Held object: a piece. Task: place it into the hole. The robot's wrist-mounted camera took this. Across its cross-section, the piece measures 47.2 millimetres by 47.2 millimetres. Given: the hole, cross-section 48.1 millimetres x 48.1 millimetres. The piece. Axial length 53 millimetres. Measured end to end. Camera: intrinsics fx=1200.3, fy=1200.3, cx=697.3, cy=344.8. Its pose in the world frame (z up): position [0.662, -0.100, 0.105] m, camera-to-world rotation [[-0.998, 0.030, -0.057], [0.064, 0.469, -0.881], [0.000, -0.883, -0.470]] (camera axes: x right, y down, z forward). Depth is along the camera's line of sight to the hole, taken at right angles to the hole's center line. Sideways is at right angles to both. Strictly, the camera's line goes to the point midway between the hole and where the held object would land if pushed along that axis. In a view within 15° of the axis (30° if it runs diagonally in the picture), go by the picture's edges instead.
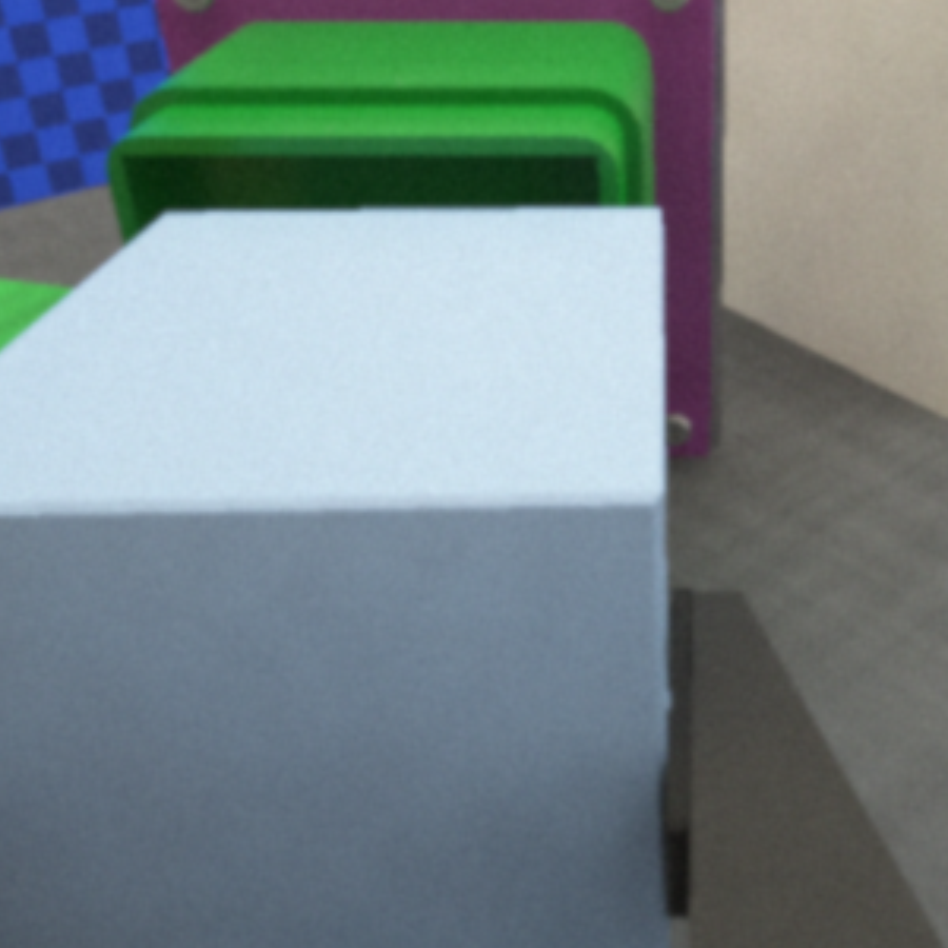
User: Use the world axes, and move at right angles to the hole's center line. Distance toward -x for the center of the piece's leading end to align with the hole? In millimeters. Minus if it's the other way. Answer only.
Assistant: -6.8
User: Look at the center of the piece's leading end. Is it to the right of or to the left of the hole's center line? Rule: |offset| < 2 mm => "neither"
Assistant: Right
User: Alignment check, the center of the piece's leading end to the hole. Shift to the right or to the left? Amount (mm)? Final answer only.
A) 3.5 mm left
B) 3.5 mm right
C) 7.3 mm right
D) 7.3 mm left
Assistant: D
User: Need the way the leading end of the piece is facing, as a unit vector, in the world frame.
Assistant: [-0.03, -1.00, -0.06]
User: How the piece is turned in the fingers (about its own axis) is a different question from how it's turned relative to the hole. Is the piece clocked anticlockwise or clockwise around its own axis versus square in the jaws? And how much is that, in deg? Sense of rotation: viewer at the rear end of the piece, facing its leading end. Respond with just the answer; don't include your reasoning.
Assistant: 0 degrees
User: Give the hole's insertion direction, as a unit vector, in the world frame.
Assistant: [-0.06, -1.00, 0.00]
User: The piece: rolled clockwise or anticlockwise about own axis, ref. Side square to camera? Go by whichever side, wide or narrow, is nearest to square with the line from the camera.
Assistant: Anticlockwise
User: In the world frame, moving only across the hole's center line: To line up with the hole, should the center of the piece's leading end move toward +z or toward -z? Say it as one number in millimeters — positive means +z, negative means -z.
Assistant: 2.6
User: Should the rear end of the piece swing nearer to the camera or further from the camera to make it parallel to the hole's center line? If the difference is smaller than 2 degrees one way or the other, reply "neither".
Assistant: Further
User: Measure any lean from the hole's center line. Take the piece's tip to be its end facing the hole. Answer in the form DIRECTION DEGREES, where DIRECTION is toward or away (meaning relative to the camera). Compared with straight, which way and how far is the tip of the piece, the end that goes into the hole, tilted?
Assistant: away 4
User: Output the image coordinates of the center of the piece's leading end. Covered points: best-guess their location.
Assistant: (438, 424)
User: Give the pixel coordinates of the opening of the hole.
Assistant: (388, 364)
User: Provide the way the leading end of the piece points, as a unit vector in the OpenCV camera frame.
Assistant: [-0.03, -0.41, 0.91]
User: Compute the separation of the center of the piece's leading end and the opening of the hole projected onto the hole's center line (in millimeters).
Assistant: 8.4
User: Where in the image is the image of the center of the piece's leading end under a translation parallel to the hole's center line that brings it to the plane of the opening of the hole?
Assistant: (452, 384)
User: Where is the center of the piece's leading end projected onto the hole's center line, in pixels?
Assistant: (370, 403)
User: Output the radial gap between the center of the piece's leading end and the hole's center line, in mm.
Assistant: 7.3
